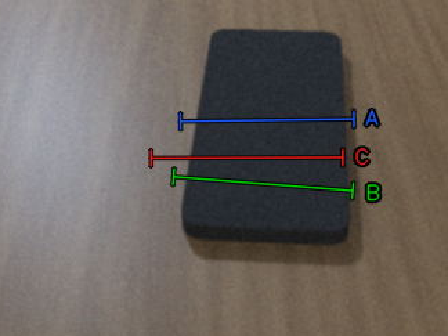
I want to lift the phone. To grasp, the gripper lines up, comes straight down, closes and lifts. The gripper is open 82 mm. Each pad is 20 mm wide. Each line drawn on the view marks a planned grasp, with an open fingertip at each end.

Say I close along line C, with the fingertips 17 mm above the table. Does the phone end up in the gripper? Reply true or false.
false
